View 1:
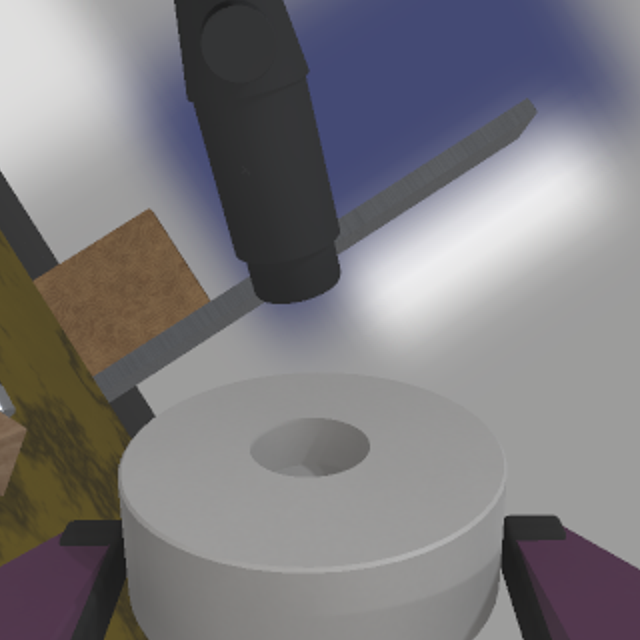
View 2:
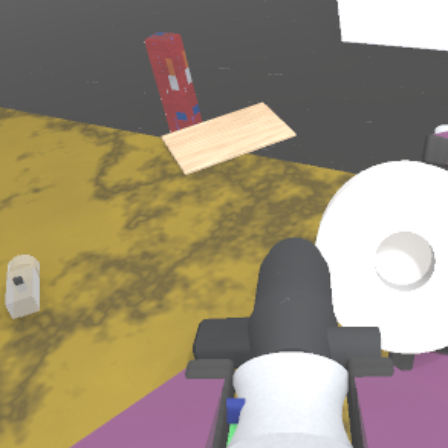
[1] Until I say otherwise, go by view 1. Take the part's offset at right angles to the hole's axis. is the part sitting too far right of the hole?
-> no
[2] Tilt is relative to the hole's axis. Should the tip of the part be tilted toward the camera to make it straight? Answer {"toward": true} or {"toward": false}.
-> {"toward": true}
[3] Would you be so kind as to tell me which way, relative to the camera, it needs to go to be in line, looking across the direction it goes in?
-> Toward the camera
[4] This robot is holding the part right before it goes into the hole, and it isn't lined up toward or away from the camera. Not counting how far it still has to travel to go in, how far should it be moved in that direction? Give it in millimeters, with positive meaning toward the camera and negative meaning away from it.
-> +25.9 mm
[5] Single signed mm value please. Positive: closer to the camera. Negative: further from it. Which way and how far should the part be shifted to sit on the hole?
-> 25.9
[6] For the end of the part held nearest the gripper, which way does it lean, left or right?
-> left
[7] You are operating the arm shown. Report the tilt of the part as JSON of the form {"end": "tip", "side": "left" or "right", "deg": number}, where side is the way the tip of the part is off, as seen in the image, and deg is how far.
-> {"end": "tip", "side": "right", "deg": 11.9}
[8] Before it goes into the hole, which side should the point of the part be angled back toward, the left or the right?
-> It should be angled back toward the left.
